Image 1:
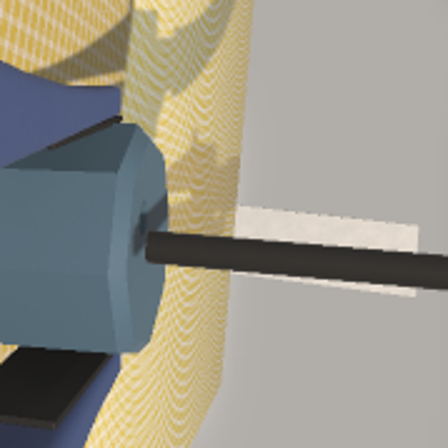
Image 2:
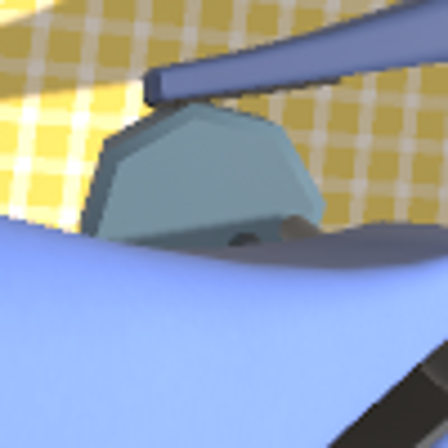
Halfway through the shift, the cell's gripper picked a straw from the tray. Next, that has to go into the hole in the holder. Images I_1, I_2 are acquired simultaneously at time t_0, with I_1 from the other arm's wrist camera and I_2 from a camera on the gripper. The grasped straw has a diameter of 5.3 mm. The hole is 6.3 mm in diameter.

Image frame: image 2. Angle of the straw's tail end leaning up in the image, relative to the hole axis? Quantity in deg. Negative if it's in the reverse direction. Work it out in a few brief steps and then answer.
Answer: Tip at [294, 229]
10 mm back along its center line: [302, 235]
If it were straight, that would be at [303, 237]
The difference has a component of 1.9 px up in the image
At about 5.98 px/mm, that's 1.9 / 5.98 = 0.3 mm
Its tail end leans asin(0.3 / 10) = 2° that way, so its tip points down in the image
=> 2
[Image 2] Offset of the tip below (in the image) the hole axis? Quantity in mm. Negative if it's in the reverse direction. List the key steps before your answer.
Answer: Tip at [294, 229], hole at [245, 250]
Gap along the axis ≈ 2.9 mm
Pushed straight in, it lands at [292, 227]
Its miss has a component of 20.2 px up in the image
Scale that way ≈ 5.72 px/mm
Offset = 20.2 / 5.72 = 3.5 mm
=> -3.5
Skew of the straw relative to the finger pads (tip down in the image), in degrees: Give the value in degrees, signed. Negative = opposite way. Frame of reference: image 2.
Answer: 5
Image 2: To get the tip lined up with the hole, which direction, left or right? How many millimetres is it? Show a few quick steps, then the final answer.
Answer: Tip at [294, 229], hole at [245, 250]
Gap along the axis ≈ 2.9 mm
Pushed straight in, it lands at [292, 227]
Its miss has a component of 46.9 px right
Scale that way ≈ 5.79 px/mm
Offset = 46.9 / 5.79 = 8.1 mm
=> 8.1 mm left
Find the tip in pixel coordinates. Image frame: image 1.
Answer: [148, 246]
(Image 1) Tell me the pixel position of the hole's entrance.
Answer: [143, 217]
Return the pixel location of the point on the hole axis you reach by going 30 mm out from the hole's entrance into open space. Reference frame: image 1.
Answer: [316, 226]
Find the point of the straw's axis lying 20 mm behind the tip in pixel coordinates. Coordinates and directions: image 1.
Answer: [270, 257]
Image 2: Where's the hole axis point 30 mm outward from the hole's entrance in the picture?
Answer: [266, 278]
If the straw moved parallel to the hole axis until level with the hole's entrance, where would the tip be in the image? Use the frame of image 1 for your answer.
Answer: [131, 245]
